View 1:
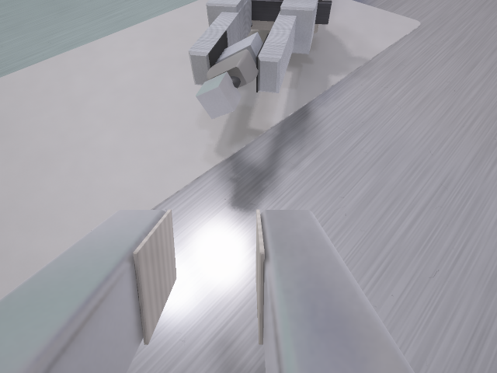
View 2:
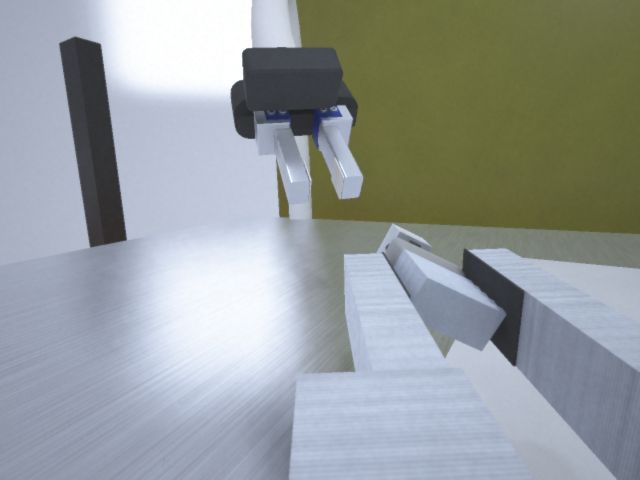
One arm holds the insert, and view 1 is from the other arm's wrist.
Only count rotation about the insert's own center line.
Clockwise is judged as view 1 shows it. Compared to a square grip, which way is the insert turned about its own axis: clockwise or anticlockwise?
anticlockwise

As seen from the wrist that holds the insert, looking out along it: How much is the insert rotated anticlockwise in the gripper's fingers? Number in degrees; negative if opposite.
-28

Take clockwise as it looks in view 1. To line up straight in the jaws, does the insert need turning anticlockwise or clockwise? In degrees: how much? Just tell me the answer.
28 deg clockwise

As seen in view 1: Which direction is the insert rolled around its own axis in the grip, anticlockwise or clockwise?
anticlockwise
